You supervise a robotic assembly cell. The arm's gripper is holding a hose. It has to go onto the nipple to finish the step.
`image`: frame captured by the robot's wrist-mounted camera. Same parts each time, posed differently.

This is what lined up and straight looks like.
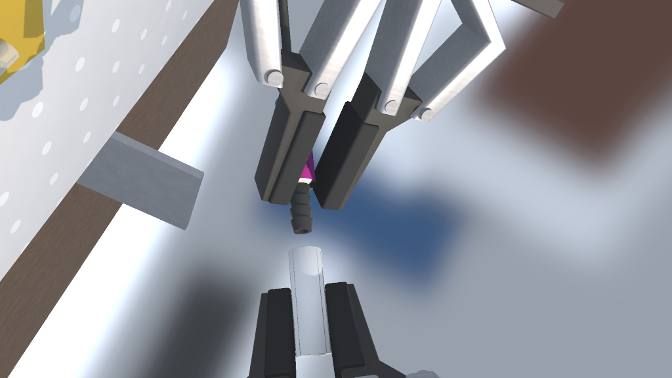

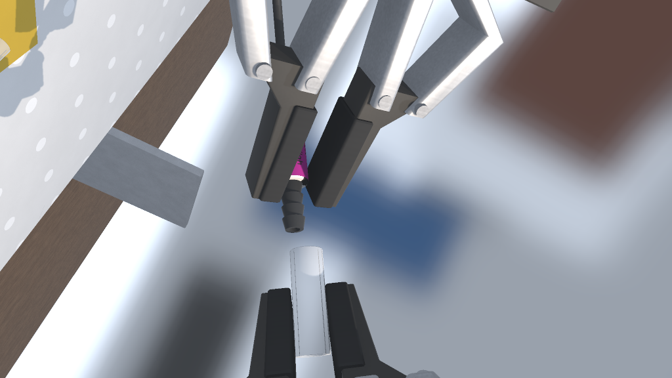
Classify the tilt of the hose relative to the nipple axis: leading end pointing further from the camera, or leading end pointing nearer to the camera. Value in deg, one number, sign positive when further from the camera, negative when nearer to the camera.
-1

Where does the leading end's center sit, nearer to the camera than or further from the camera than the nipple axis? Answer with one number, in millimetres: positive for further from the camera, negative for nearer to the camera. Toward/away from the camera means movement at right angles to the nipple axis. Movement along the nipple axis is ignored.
+3.6

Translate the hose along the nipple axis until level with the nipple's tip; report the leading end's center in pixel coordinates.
[304, 232]

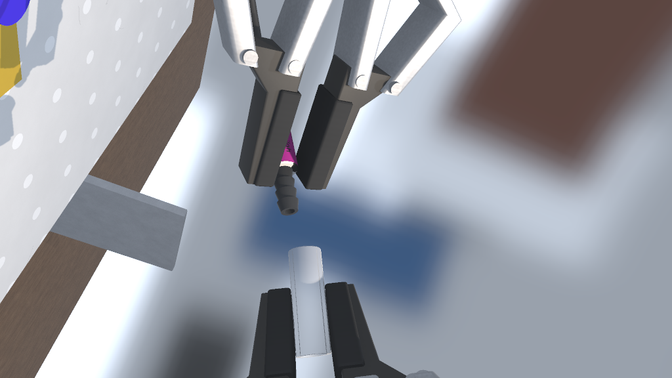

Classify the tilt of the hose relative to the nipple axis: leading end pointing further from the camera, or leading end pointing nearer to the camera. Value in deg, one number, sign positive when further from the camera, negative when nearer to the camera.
-4

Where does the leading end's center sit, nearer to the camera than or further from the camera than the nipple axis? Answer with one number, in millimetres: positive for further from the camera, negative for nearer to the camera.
-2.0

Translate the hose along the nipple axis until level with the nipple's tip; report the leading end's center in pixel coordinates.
[296, 207]
